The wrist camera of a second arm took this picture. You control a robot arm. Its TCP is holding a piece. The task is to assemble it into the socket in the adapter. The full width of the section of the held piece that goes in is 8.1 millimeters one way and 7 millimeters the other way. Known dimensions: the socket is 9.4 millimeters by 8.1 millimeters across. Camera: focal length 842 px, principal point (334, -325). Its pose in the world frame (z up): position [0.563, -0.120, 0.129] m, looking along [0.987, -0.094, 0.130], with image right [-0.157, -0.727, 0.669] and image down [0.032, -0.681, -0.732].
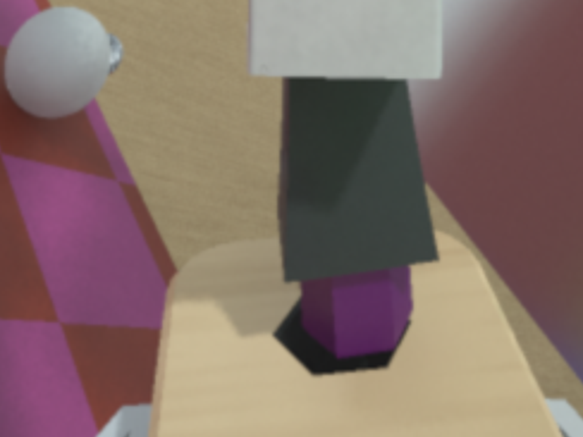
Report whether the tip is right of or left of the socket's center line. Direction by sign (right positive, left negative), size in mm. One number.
1.2

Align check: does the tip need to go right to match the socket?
no

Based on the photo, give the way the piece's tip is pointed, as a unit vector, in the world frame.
[-0.09, -0.71, -0.69]

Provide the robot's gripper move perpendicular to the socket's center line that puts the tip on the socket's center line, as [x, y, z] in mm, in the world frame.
[0.1, 0.9, -0.8]

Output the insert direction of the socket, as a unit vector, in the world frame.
[-0.07, -0.68, -0.73]

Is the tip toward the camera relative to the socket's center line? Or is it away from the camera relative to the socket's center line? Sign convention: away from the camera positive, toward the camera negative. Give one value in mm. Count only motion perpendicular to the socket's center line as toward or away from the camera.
0.1

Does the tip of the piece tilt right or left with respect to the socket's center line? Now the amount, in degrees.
2.7° right

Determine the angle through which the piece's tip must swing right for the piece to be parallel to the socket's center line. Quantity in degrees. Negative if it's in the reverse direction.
-2.7
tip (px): (358, 322)
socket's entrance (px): (342, 328)
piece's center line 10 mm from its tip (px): (348, 175)
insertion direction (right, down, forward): [0.02, 1.00, -0.10]

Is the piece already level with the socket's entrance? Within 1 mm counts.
yes
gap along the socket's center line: 0.3 mm
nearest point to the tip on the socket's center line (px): (342, 323)
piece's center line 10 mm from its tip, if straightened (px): (355, 176)
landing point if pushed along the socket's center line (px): (358, 327)
